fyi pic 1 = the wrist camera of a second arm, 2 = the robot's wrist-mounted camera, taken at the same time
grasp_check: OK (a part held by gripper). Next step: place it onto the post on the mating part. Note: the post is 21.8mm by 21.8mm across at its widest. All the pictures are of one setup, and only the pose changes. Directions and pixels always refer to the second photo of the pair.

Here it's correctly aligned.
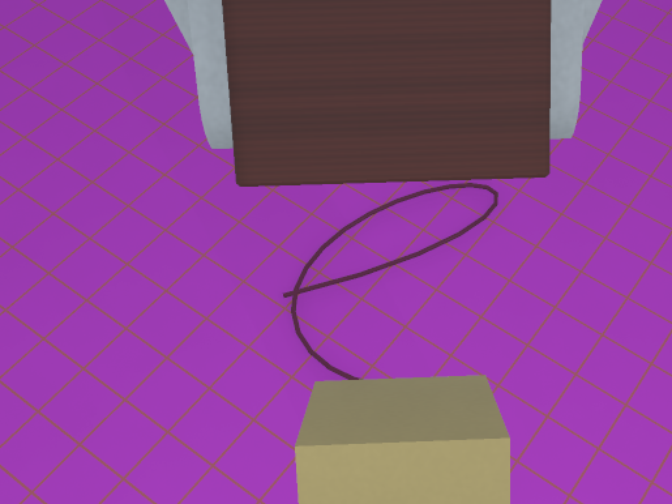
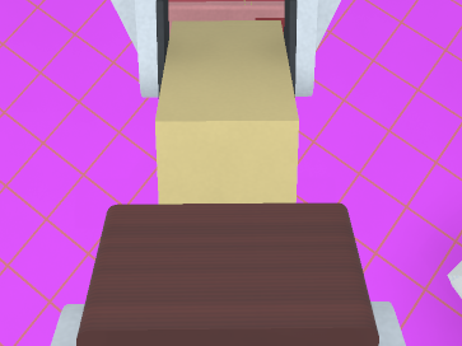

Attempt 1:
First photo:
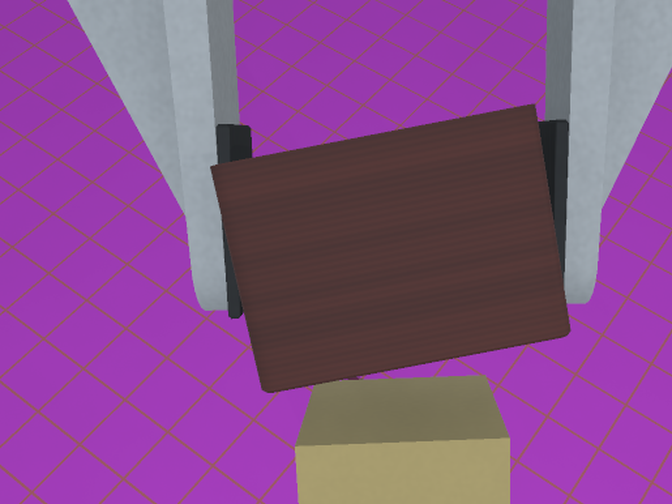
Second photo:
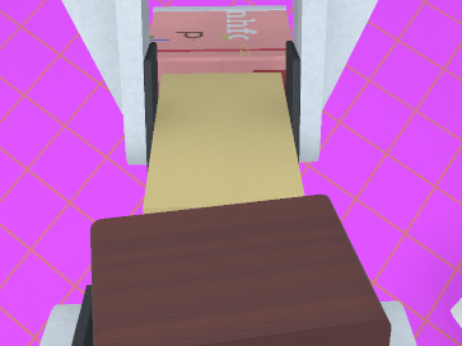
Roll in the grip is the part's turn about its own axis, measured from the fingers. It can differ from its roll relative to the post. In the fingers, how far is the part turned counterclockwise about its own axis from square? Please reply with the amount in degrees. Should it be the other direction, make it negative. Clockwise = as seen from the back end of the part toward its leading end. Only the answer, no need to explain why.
-0.2
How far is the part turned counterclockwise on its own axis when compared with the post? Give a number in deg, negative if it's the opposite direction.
0.0
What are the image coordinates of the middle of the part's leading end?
(214, 297)
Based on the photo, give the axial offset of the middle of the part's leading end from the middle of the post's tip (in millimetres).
9

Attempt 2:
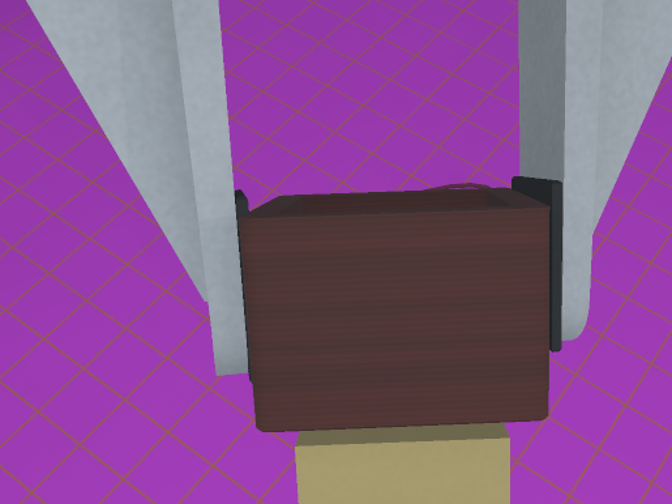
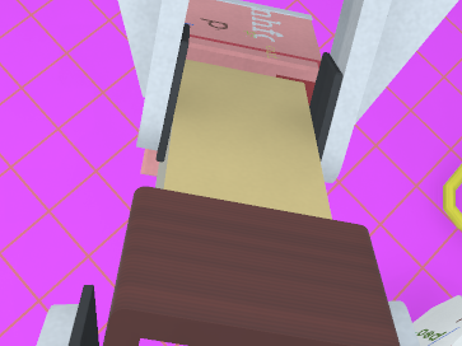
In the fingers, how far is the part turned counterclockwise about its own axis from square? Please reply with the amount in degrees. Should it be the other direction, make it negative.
-12.6
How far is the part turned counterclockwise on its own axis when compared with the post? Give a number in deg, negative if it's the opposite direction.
0.0
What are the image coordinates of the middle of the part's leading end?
(229, 298)
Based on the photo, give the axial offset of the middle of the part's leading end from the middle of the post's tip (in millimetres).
3

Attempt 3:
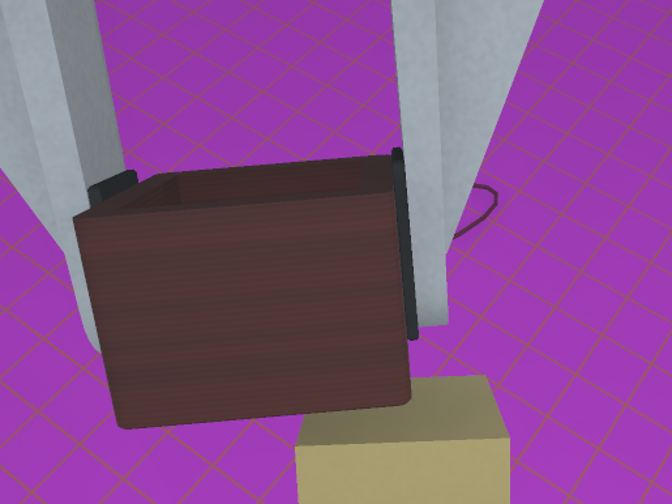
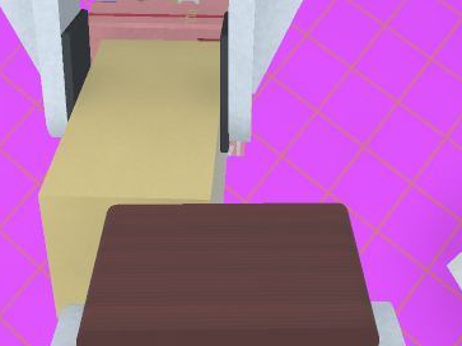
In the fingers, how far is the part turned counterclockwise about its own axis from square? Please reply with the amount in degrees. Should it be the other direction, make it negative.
0.0
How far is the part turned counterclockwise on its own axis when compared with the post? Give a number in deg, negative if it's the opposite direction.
0.0
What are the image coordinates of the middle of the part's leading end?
(228, 298)
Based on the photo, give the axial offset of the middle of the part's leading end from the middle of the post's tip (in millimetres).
6

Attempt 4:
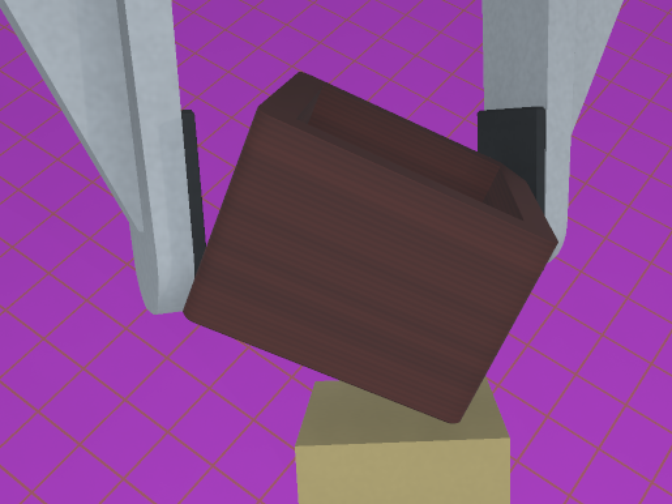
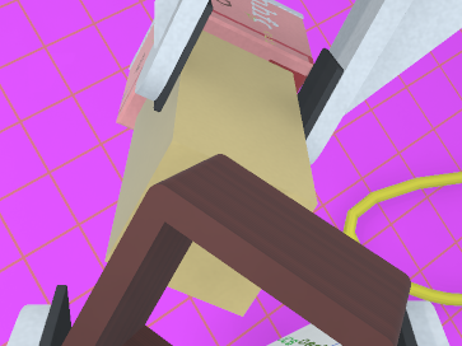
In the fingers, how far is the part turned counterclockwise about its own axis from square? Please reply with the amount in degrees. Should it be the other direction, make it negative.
-30.4
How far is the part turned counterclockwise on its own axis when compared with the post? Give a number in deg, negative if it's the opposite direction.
0.6
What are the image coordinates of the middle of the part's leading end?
(256, 306)
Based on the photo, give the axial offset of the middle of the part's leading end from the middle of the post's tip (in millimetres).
11

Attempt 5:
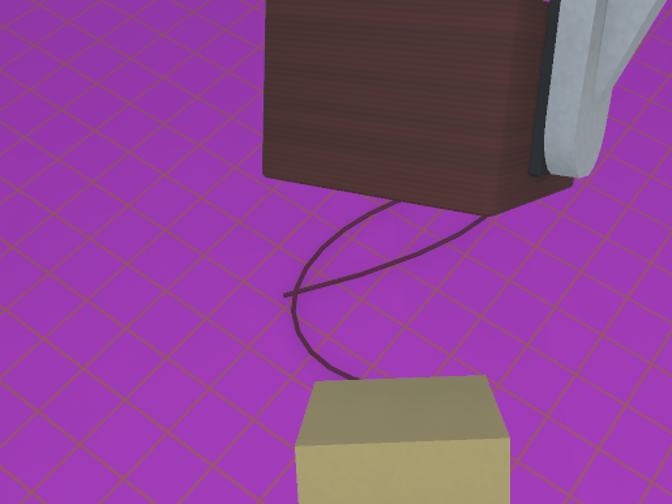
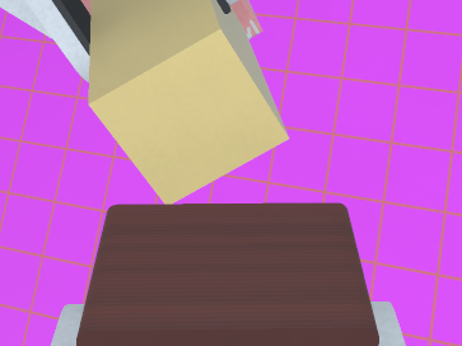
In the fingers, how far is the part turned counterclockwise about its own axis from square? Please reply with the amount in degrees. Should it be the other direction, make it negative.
0.0
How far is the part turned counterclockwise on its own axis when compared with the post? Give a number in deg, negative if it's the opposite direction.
-28.9
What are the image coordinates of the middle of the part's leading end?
(228, 298)
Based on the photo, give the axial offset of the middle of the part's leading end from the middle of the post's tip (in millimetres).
25
